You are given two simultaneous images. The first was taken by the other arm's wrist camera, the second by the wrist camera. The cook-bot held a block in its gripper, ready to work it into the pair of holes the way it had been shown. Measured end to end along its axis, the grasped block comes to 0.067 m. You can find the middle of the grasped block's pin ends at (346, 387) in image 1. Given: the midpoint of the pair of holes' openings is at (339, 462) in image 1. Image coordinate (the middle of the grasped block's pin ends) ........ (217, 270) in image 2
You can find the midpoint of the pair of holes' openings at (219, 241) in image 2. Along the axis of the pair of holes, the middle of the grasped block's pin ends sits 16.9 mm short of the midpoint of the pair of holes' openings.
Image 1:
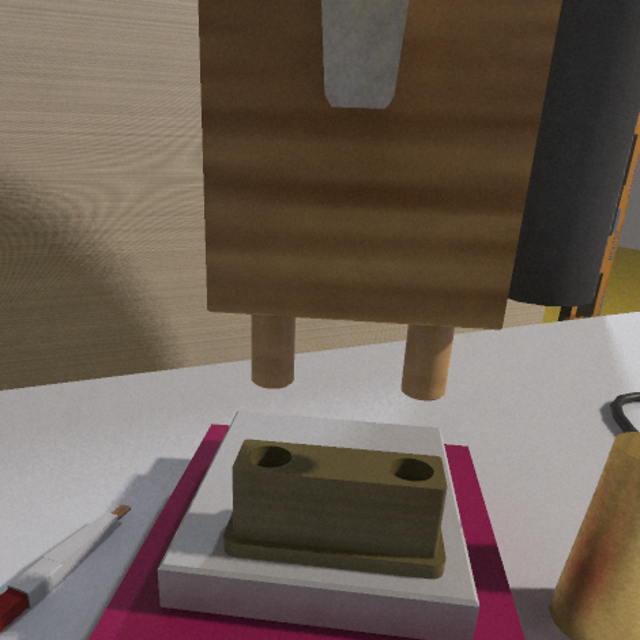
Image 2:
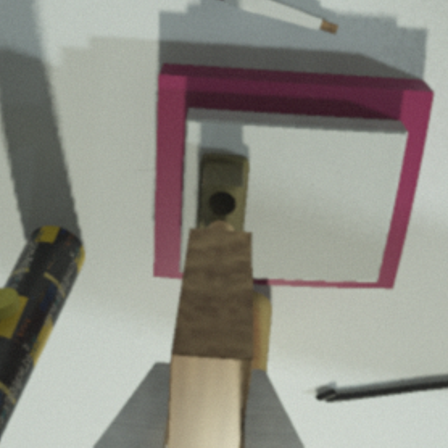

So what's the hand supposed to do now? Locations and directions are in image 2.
It's lined up and straight, so guide it straight in.
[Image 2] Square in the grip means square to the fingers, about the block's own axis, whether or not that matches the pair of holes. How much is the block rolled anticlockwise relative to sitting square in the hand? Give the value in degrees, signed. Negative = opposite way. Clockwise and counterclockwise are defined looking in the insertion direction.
0
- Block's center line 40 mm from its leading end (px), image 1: (362, 166)
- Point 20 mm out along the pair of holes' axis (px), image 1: (346, 372)
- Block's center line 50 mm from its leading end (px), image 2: (208, 383)
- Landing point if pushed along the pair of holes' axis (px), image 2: (219, 242)
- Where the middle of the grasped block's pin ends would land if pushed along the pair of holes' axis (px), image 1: (340, 462)
